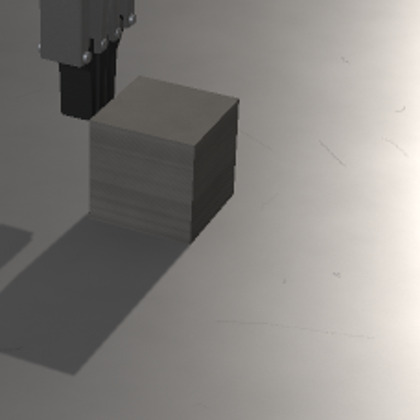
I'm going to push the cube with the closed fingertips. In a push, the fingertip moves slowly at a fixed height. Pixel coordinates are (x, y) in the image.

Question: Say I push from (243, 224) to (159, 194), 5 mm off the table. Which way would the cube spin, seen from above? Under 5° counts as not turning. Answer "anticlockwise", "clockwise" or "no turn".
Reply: no turn
